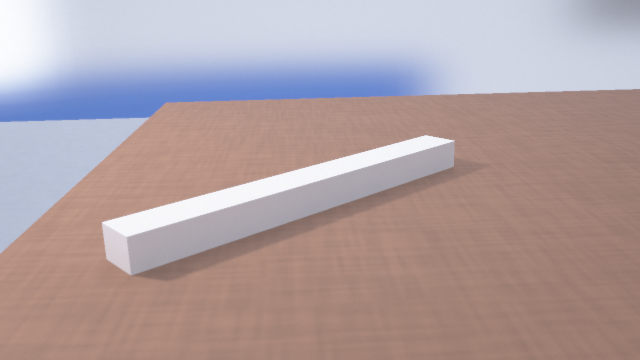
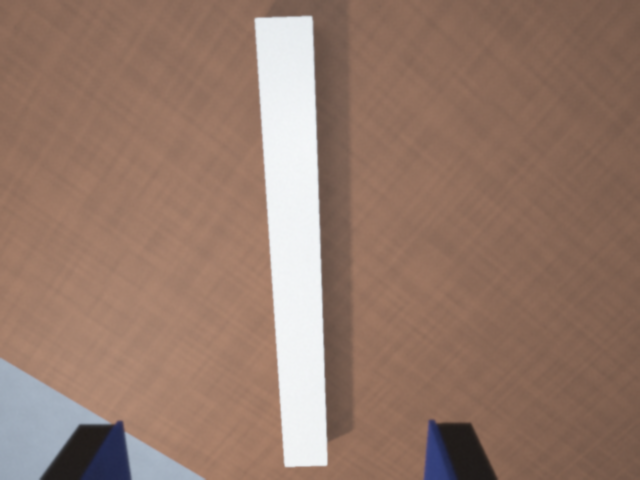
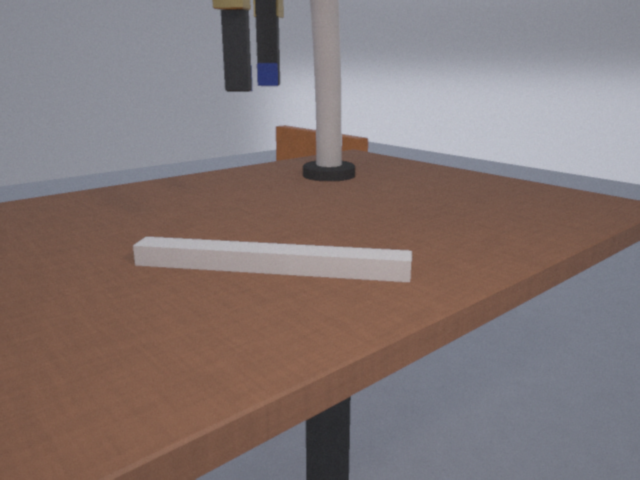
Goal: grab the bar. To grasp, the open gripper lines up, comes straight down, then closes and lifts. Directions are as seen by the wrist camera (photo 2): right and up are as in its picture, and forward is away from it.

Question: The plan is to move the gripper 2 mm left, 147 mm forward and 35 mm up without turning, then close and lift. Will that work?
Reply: Yes.

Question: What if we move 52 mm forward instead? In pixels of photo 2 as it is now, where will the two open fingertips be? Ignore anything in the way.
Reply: (187, 387) and (393, 386)

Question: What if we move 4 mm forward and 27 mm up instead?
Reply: (134, 342) and (422, 342)

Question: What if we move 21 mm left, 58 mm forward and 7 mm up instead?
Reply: (137, 362) and (335, 362)

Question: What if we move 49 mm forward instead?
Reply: (184, 389) and (394, 388)

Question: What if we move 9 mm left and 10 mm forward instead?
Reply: (112, 435) and (385, 434)

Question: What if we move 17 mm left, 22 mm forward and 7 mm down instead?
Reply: (101, 441) and (352, 440)
